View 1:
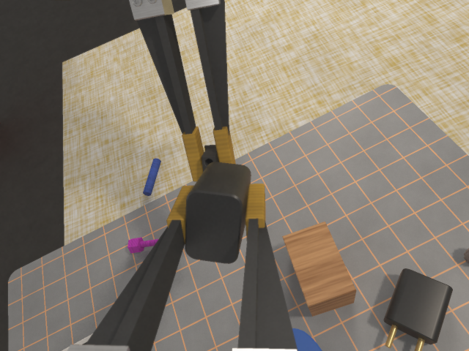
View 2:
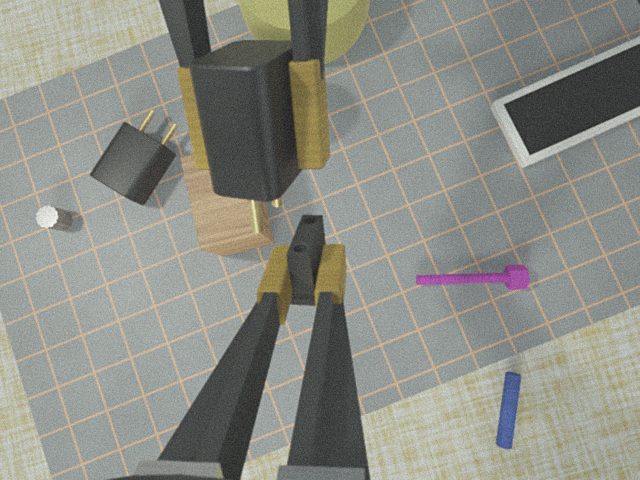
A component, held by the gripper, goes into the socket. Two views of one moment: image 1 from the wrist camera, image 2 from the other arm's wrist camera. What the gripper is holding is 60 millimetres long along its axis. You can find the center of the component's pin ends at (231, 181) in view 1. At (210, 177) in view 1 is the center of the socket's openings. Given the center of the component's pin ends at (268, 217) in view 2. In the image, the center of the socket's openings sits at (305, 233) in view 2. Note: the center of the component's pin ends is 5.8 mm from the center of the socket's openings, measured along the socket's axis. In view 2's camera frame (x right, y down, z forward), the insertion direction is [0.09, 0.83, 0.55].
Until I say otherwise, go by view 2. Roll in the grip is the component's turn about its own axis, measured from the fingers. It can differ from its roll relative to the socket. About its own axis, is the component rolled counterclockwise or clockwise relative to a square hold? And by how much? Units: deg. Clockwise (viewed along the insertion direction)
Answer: 8° clockwise

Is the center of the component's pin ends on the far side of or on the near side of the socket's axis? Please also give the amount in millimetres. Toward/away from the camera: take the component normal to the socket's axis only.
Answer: 5.7 mm to the far side

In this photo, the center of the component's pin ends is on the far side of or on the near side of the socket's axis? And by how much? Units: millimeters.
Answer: 5.7 mm to the far side

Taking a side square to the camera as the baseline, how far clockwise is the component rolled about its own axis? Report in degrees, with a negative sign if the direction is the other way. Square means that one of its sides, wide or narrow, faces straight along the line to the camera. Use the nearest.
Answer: 27

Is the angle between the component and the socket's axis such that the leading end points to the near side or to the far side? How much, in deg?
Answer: 1° to the far side

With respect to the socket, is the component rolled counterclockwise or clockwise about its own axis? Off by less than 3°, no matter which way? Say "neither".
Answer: Clockwise

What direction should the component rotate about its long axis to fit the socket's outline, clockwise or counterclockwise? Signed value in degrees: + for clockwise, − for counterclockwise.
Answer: -8
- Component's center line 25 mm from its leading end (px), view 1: (225, 198)
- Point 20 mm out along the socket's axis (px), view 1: (204, 189)
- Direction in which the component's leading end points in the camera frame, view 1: [0.14, -0.34, 0.93]
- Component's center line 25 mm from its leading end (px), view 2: (260, 156)
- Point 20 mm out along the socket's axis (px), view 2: (299, 185)
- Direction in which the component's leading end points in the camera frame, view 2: [0.05, 0.83, 0.56]
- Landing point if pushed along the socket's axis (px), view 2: (270, 230)
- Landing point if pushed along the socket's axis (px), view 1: (232, 178)
